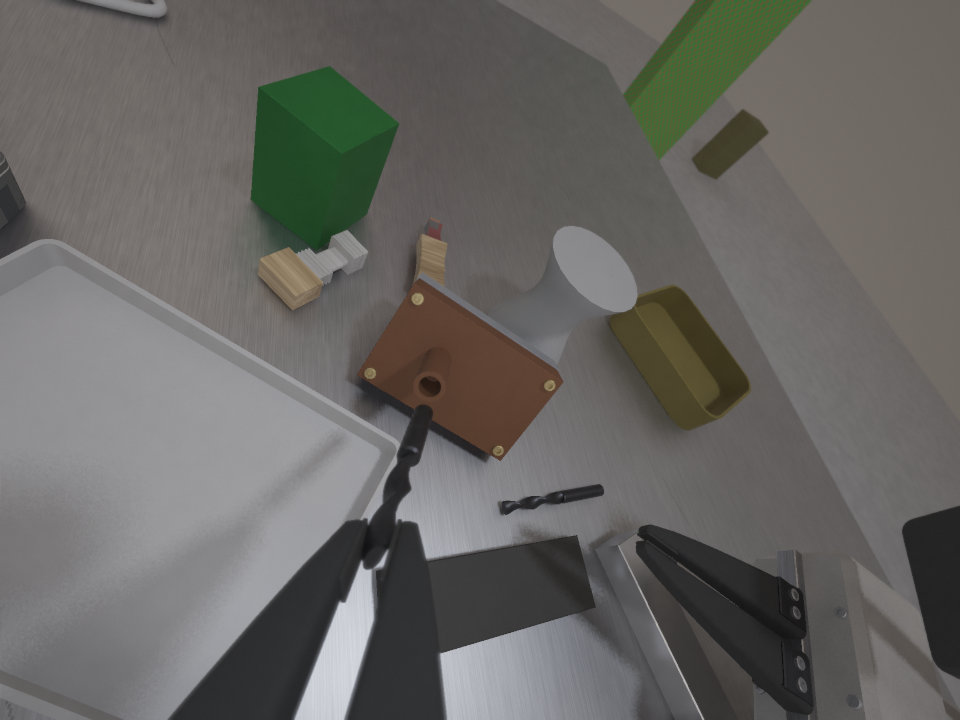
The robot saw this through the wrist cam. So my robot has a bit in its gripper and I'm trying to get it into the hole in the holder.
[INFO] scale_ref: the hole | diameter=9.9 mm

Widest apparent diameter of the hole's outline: 23 px
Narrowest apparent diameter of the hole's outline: 21 px
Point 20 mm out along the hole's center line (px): (424, 406)
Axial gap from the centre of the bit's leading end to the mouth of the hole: 21.1 mm
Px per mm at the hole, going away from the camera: 2.1
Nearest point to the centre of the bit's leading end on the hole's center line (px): (423, 407)
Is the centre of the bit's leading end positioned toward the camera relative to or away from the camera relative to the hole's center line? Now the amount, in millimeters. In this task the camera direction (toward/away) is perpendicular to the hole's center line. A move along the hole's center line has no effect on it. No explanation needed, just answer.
2.1 mm away
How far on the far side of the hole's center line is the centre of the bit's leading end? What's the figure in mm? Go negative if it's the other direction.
+2.1
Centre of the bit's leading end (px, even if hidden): (423, 412)
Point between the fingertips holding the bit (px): (383, 529)
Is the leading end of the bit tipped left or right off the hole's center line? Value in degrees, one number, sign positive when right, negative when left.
+1
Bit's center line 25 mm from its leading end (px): (413, 443)
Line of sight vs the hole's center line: 23 degrees
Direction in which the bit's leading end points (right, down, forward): [0.01, -0.29, 0.96]
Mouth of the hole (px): (429, 386)
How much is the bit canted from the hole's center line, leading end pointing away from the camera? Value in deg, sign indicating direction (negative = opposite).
+1
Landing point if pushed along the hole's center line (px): (429, 391)
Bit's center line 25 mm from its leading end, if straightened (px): (414, 445)
